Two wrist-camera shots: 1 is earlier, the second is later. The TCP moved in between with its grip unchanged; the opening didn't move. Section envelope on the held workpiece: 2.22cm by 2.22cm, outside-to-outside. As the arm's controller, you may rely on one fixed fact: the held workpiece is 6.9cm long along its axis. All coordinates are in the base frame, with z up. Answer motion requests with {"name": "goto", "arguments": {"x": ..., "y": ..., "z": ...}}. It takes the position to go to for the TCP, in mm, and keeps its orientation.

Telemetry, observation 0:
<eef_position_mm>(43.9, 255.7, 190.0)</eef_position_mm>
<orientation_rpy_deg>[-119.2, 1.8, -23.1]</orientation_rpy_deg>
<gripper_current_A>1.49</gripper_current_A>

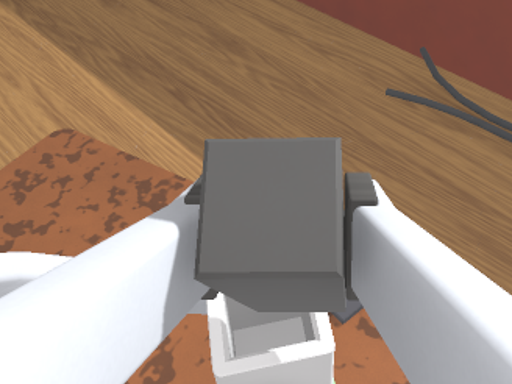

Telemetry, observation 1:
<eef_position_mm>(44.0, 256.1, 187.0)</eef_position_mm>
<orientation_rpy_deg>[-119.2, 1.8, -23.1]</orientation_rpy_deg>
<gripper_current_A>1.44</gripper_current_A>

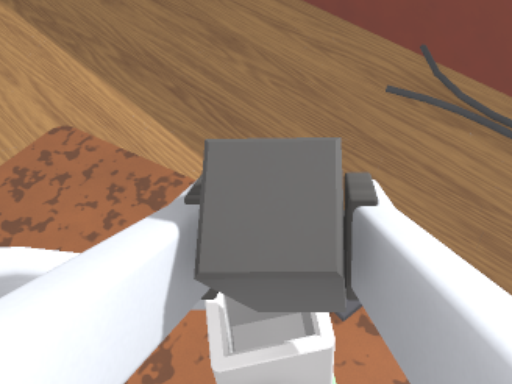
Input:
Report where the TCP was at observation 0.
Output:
(43.9, 255.7, 190.0)
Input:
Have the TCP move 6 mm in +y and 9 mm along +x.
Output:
{"name": "goto", "arguments": {"x": 53.0, "y": 262.1, "z": 187.0}}
